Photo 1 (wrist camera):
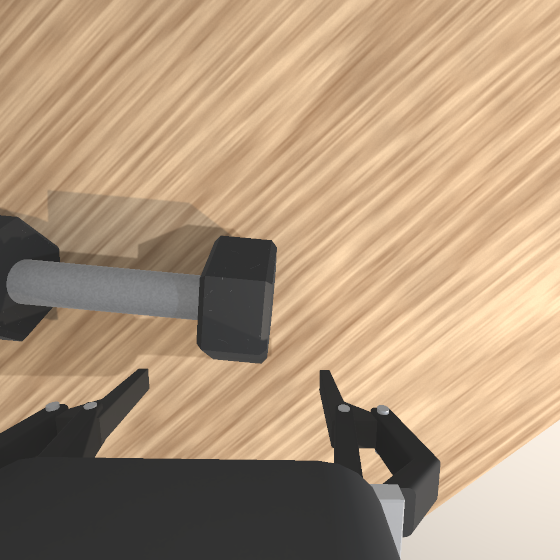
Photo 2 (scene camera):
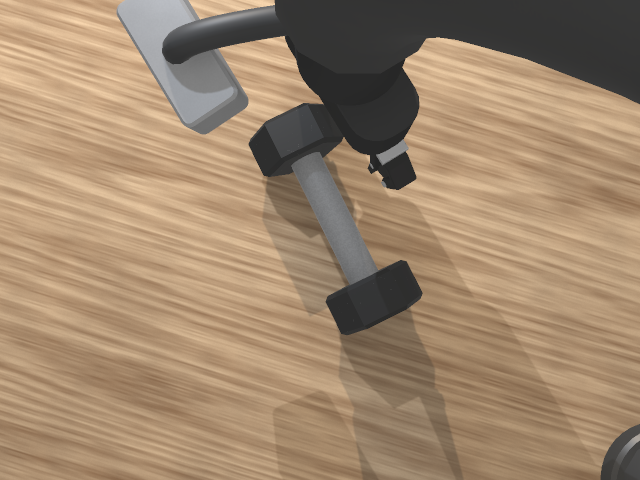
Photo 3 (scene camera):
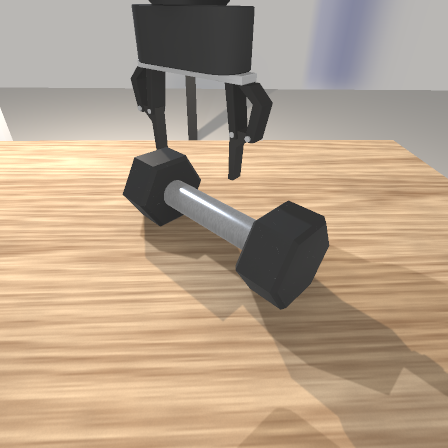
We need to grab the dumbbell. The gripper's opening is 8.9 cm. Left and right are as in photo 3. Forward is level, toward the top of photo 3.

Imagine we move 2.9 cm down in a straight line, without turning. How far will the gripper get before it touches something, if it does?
All the way
